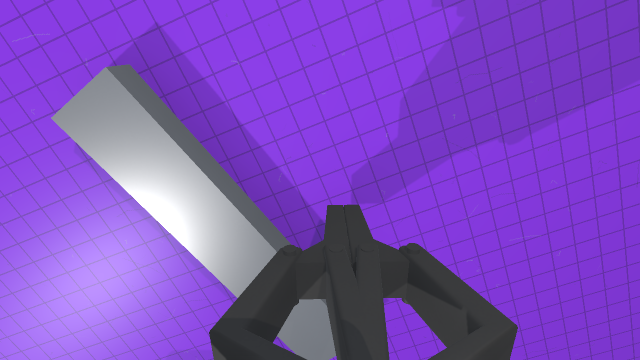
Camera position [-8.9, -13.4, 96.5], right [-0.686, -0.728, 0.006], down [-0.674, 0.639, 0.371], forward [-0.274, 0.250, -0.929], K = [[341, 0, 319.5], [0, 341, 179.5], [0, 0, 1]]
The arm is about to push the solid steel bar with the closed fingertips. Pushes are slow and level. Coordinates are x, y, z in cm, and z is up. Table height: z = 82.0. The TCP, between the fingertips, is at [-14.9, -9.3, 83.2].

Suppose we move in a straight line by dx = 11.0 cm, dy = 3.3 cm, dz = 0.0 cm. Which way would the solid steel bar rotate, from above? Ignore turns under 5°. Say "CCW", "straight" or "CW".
CCW

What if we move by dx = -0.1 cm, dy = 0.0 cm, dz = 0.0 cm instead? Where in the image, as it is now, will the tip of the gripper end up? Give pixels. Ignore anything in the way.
[345, 221]

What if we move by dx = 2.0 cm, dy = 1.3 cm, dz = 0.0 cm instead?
[290, 208]
